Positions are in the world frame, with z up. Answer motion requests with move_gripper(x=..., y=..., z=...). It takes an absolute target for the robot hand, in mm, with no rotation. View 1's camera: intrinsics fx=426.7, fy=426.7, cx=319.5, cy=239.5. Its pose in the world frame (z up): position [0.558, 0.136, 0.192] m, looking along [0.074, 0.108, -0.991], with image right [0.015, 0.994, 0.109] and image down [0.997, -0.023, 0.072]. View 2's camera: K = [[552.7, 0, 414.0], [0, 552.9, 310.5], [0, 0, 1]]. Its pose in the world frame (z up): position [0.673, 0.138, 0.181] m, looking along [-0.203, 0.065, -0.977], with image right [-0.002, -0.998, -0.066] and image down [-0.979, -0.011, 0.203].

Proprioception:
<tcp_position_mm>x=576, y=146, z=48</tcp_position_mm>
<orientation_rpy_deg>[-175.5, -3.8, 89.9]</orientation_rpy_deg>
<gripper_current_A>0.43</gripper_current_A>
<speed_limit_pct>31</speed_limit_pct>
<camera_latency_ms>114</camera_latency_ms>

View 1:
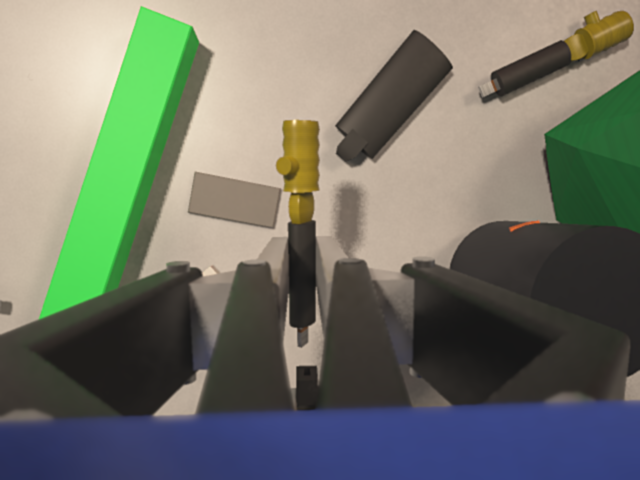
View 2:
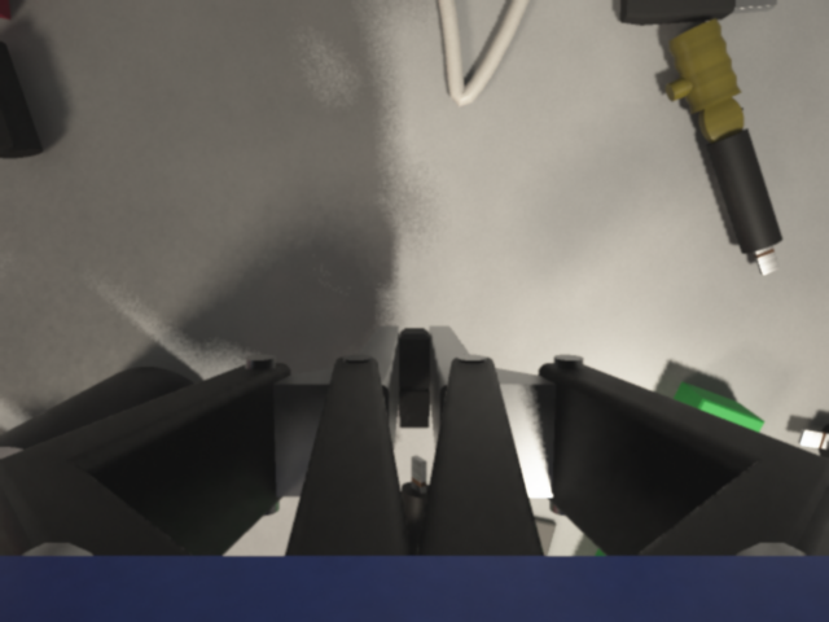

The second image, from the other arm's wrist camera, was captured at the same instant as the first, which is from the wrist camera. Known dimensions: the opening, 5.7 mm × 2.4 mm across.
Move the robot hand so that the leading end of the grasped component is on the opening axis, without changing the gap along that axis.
move_gripper(x=576, y=147, z=48)
